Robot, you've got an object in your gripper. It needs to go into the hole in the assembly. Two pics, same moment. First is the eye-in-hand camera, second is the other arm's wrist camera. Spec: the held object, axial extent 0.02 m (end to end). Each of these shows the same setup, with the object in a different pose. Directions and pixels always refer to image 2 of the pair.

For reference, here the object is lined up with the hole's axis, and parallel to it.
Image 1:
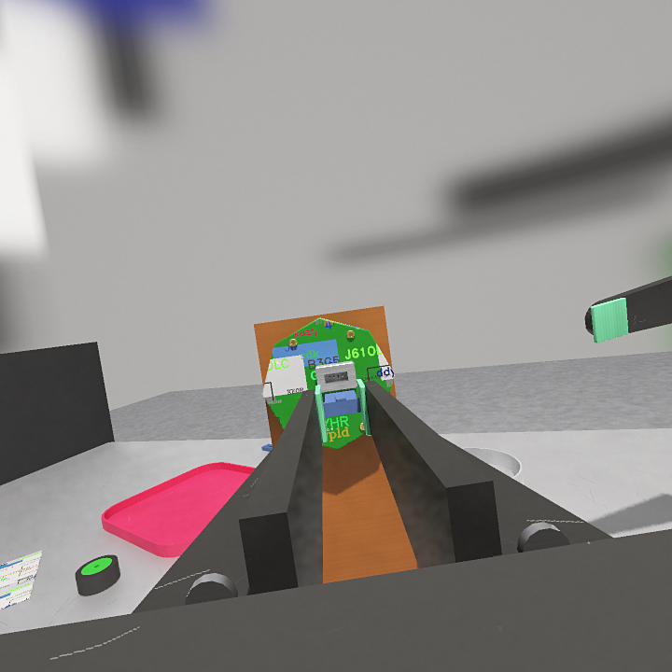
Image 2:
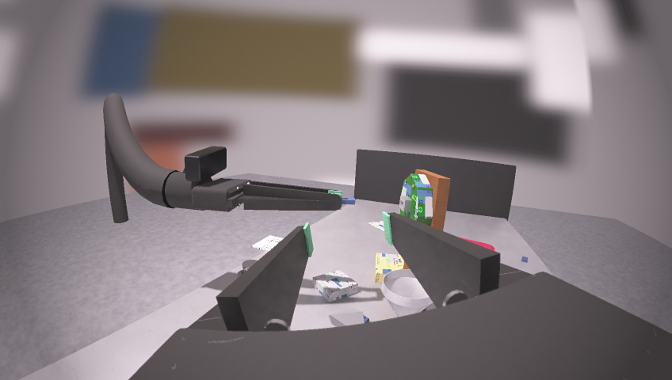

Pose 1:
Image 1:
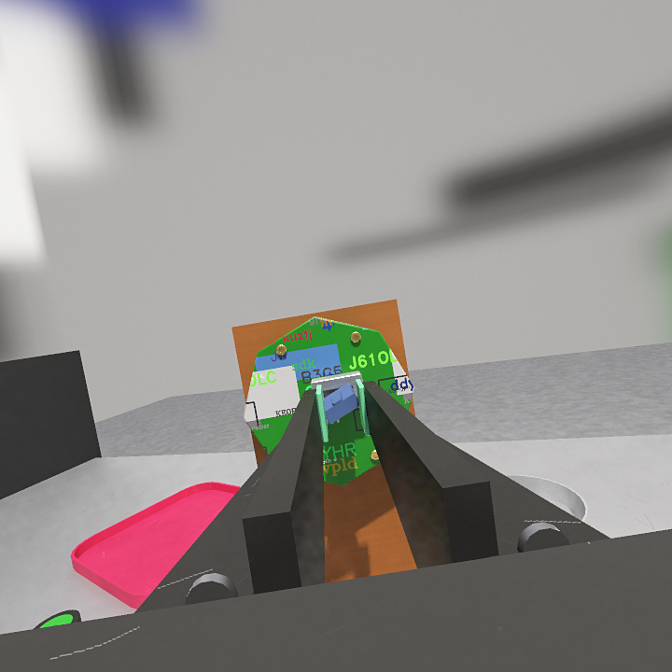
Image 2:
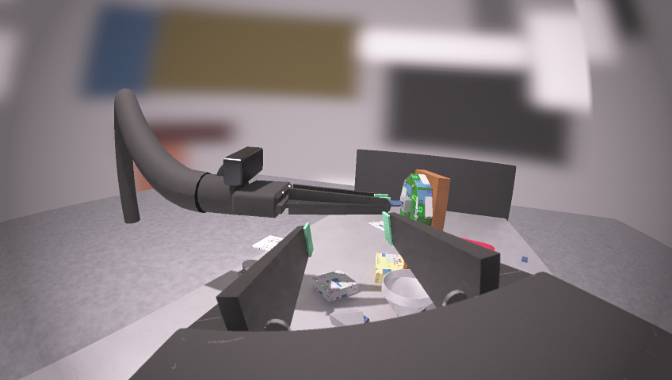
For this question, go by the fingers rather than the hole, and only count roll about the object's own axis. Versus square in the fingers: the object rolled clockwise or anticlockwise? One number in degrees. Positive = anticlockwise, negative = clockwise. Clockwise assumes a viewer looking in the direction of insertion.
24.5

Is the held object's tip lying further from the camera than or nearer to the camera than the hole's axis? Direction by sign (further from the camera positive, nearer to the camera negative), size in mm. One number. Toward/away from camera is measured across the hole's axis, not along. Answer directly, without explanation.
-0.2

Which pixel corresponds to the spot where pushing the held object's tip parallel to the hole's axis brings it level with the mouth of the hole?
[401, 203]

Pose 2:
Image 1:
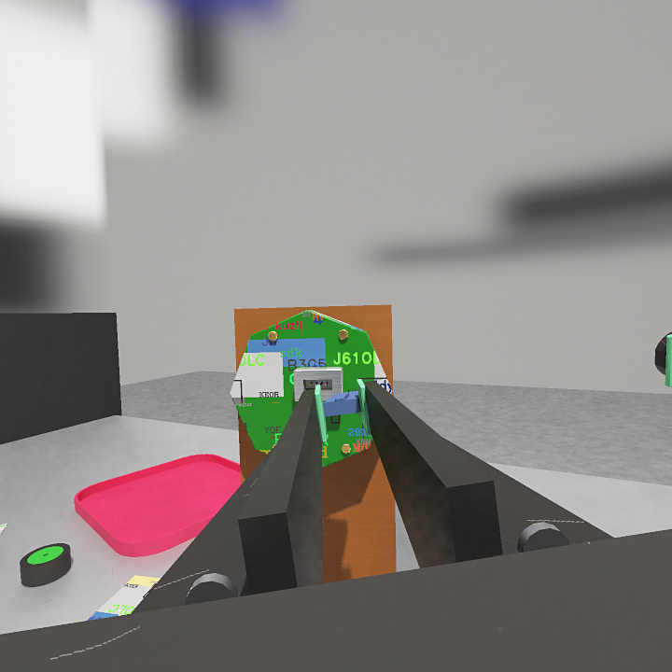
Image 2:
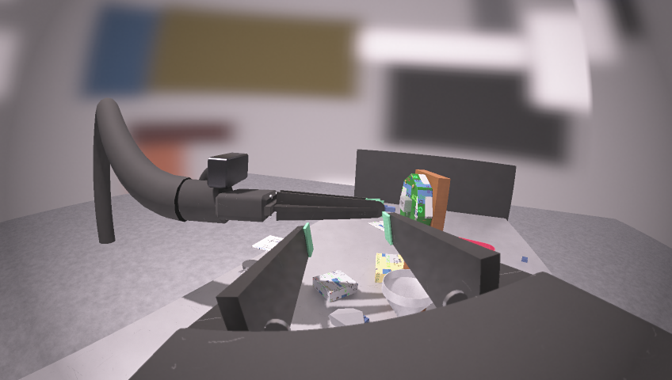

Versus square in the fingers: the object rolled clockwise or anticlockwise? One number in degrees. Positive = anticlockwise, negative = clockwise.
1.4

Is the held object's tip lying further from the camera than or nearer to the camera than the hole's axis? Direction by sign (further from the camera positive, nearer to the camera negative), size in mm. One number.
-13.9

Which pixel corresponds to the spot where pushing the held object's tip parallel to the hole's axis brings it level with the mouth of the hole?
[404, 209]

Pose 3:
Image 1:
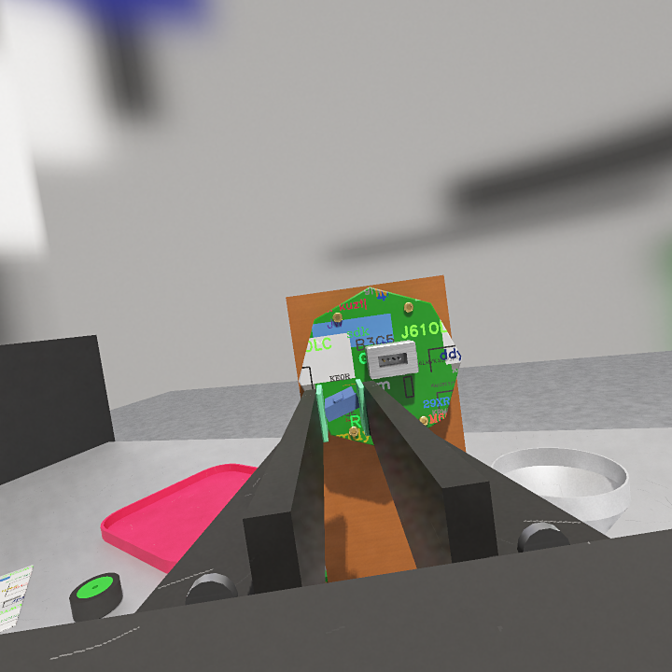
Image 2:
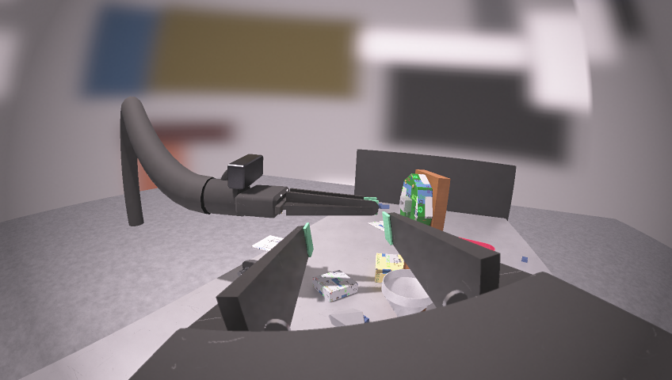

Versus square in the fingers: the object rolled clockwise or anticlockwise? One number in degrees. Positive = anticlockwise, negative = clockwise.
17.3

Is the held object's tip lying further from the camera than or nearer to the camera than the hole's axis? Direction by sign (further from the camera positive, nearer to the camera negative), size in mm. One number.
28.8

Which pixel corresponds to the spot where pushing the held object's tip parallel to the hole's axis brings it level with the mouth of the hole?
[396, 207]

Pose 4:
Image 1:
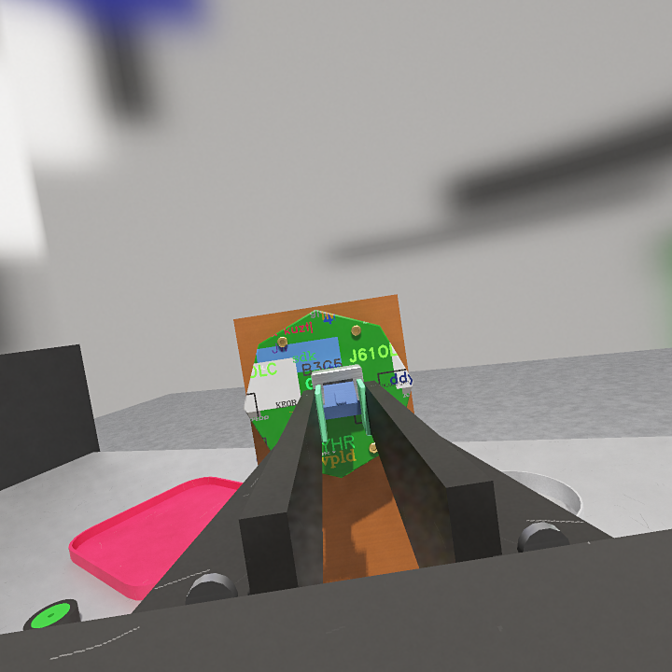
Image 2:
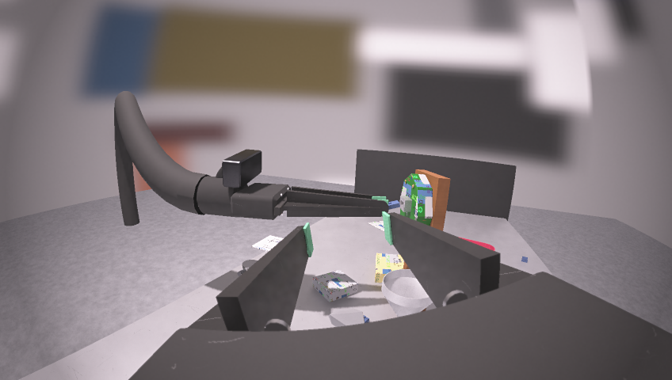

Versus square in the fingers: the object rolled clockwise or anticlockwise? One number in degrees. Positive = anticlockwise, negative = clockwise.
0.0

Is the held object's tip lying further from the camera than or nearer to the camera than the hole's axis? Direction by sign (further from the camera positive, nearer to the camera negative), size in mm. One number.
0.0

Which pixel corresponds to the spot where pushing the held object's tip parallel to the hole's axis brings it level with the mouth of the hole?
[401, 203]

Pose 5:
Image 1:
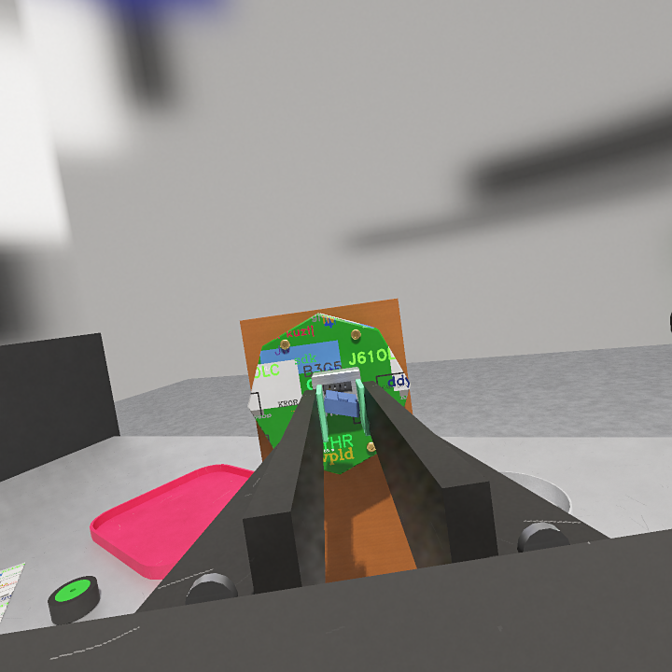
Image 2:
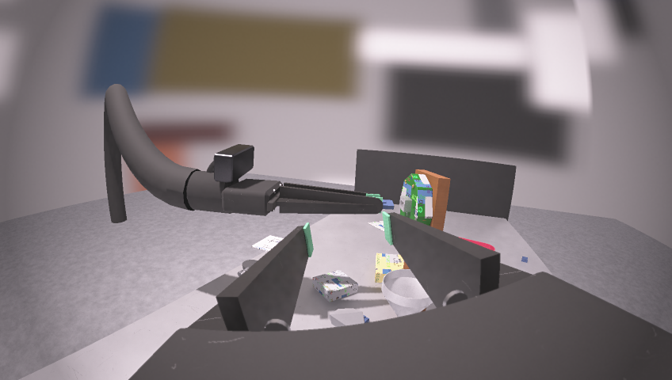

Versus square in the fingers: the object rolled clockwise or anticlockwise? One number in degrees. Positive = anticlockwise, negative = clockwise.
-17.5

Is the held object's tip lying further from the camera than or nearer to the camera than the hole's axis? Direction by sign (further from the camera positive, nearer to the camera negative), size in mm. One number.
-0.5

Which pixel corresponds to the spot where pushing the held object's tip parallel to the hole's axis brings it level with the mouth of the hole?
[401, 205]
